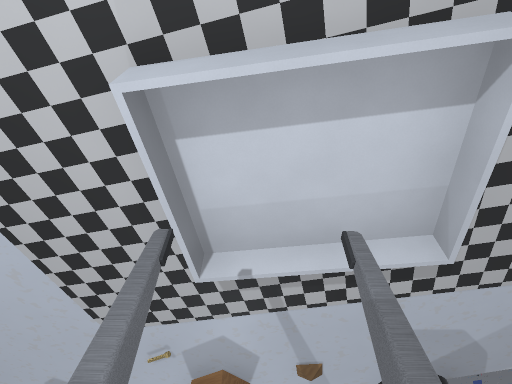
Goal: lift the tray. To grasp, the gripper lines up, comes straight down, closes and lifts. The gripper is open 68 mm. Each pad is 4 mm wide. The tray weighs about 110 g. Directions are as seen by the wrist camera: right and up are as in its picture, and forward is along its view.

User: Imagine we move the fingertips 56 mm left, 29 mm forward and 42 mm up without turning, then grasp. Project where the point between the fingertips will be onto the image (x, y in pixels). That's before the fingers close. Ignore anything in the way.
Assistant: (145, 141)

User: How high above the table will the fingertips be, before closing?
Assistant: 15 mm

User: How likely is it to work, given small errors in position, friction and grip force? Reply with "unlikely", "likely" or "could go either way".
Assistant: likely

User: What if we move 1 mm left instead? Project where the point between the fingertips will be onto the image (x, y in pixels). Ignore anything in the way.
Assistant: (255, 233)

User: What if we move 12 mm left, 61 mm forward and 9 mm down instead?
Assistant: (237, 234)

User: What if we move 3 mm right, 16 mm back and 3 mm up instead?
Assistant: (265, 230)

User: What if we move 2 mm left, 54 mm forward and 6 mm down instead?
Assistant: (253, 231)

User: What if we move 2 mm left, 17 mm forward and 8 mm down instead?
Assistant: (253, 246)

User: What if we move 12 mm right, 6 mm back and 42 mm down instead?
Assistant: (288, 344)

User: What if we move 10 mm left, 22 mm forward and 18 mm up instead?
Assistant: (236, 190)

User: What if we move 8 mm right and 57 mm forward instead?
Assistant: (269, 219)
